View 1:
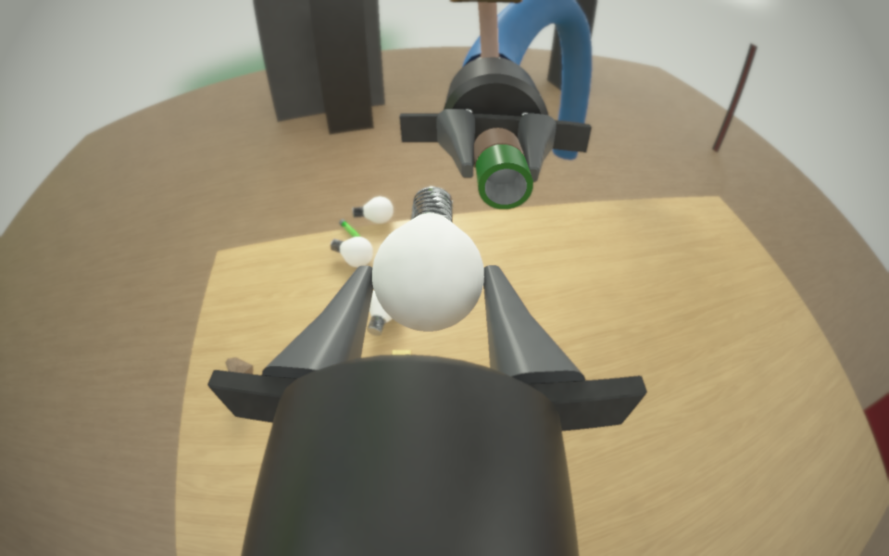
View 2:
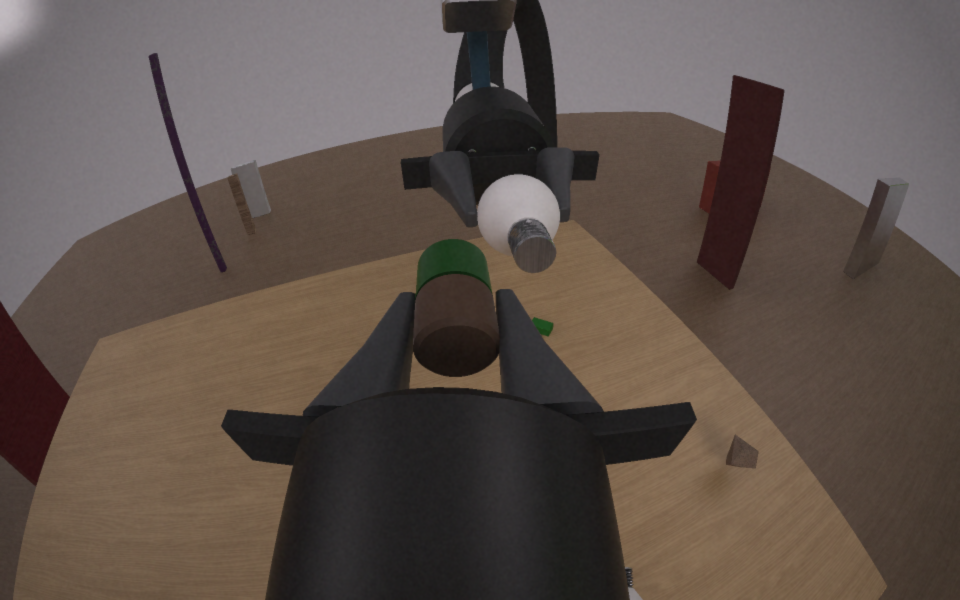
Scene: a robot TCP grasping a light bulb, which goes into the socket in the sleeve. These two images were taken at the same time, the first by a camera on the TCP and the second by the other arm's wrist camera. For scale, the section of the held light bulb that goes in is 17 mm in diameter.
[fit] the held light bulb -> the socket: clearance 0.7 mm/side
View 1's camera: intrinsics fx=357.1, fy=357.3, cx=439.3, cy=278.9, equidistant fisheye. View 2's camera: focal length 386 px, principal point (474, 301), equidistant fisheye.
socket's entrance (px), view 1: (505, 187)
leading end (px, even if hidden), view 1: (432, 201)
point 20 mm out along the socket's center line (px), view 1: (511, 214)
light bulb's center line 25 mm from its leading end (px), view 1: (430, 245)
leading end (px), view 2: (535, 255)
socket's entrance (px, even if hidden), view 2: (452, 268)
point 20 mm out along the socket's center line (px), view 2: (450, 238)
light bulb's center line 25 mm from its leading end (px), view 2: (524, 228)
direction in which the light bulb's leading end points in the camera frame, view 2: [0.07, 0.57, -0.82]
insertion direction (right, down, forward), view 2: [0.08, 0.65, -0.75]
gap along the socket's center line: 8.0 mm
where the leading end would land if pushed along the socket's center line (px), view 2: (540, 267)
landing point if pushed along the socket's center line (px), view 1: (433, 191)

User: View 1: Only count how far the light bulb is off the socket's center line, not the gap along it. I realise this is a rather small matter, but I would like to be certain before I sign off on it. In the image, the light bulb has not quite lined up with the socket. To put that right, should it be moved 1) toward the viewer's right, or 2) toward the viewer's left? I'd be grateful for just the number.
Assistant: 1

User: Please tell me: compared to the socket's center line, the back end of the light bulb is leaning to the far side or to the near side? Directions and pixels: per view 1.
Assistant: far side

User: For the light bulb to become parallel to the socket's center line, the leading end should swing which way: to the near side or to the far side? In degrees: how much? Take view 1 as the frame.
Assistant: far side, 6°
